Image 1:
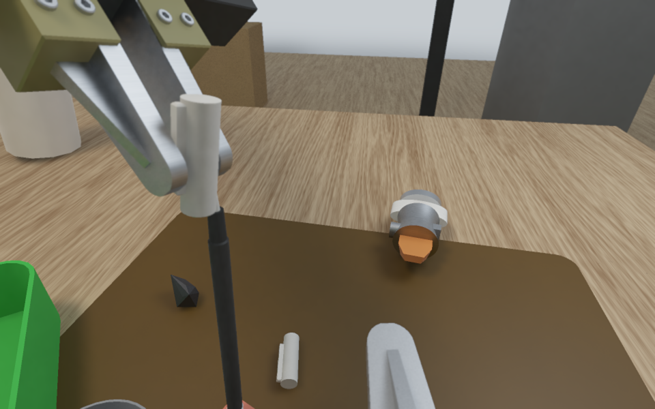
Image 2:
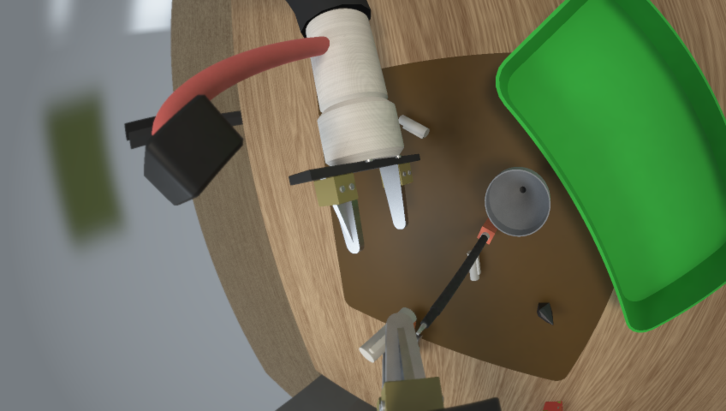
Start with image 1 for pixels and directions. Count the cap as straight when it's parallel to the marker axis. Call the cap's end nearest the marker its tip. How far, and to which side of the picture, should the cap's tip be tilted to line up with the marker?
7.0° to the right
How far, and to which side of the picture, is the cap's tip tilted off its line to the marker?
7.0° to the left
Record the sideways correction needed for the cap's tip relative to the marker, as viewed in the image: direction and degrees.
Right, 7.0°
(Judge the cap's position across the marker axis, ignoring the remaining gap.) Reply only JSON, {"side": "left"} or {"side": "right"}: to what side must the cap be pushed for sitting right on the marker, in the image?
{"side": "right"}
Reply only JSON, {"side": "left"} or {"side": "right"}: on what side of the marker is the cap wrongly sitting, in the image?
{"side": "left"}
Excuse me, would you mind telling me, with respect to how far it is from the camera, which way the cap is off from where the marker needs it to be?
Too near the camera
